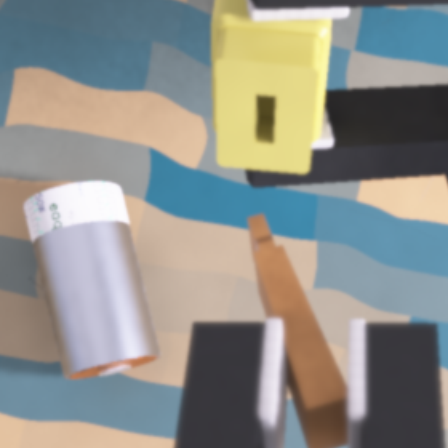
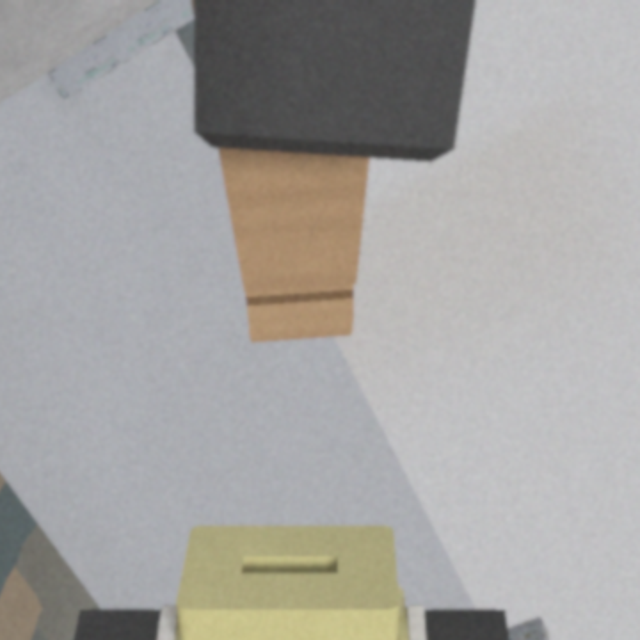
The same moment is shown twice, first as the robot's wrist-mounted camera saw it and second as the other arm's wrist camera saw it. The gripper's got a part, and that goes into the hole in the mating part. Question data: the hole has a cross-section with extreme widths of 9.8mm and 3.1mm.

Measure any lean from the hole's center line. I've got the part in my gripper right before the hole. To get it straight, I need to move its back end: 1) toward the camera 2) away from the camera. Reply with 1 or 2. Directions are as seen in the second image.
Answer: 2
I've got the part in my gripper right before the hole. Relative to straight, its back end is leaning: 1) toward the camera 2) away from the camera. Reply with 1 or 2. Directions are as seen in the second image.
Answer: 1
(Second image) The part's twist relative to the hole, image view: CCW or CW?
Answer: CCW
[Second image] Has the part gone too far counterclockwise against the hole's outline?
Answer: Yes
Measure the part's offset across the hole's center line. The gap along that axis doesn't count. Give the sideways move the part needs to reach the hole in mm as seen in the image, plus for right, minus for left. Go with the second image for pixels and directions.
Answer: -1.7 mm
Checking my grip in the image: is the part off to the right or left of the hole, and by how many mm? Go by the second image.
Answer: Right, 1.7 mm
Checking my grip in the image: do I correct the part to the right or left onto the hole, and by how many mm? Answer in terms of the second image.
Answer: Left, 1.7 mm
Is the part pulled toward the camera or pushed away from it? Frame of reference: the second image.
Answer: pulled
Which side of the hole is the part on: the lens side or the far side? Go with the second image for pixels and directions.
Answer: the lens side
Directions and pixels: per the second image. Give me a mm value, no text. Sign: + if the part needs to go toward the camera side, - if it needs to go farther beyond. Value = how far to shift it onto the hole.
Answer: -0.7
